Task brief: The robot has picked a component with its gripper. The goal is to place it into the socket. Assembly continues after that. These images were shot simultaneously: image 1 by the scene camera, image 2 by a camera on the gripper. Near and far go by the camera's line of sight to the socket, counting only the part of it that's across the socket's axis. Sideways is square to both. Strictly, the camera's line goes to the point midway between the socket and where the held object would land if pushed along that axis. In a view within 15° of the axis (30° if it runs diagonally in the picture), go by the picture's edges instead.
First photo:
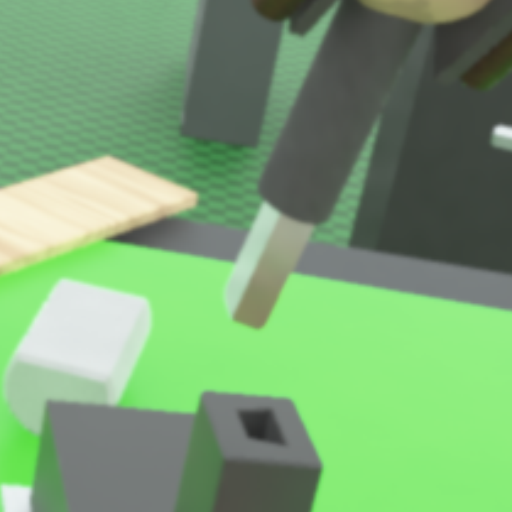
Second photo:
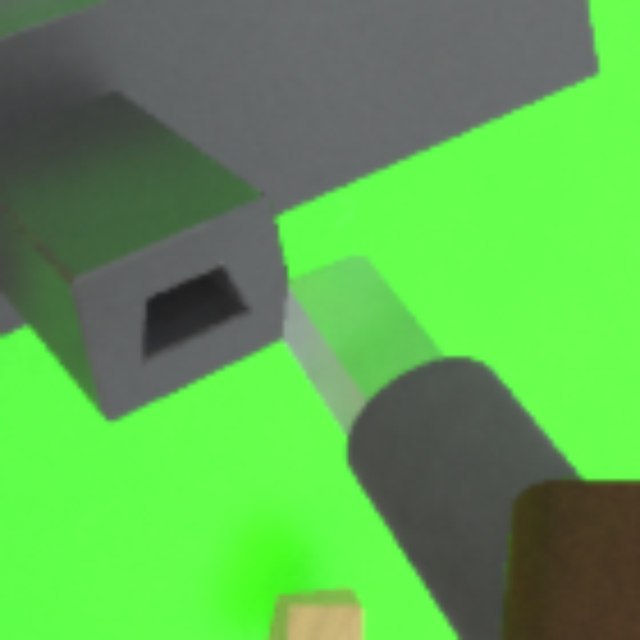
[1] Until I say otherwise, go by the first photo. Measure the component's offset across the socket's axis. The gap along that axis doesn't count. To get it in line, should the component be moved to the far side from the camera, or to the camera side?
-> To the camera side, 5.3 mm.
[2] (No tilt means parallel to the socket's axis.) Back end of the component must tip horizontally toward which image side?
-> Left
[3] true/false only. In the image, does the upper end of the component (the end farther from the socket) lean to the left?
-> false
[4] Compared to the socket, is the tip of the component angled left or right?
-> Left.
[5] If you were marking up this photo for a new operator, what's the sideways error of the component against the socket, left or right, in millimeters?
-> Left, 5.8 mm
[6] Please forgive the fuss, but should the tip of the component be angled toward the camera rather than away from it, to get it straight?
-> Yes
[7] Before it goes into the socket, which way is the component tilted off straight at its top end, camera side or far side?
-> Camera side
